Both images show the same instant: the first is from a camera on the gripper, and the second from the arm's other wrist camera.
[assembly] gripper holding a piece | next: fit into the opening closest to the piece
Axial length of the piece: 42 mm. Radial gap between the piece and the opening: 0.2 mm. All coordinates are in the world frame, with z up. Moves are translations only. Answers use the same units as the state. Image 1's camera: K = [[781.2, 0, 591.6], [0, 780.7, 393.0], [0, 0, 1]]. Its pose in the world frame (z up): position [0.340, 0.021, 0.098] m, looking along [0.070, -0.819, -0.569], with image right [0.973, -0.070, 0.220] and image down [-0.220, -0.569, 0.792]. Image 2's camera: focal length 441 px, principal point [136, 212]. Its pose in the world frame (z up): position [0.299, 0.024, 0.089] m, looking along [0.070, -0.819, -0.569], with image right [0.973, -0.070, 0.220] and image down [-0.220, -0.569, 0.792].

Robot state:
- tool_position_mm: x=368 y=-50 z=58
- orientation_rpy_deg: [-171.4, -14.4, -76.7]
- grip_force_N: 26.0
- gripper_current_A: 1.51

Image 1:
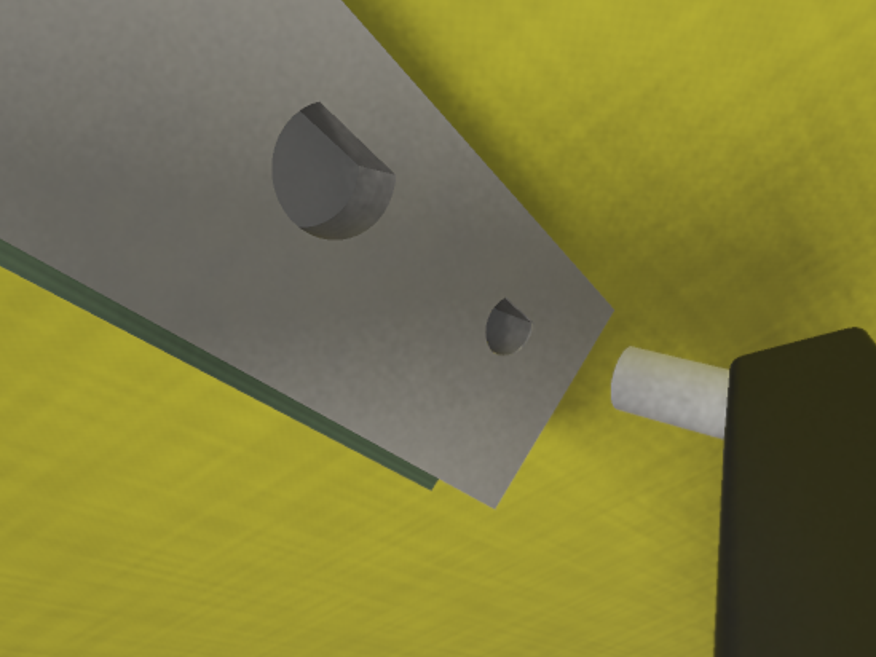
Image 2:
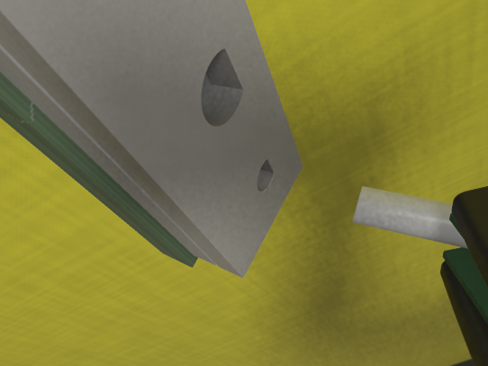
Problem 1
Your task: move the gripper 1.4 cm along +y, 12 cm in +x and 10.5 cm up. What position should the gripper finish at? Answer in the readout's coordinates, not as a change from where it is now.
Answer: x=488 y=-36 z=163

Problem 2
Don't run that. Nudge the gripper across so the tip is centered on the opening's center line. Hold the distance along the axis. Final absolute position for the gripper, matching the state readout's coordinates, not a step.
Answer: x=368 y=-50 z=58
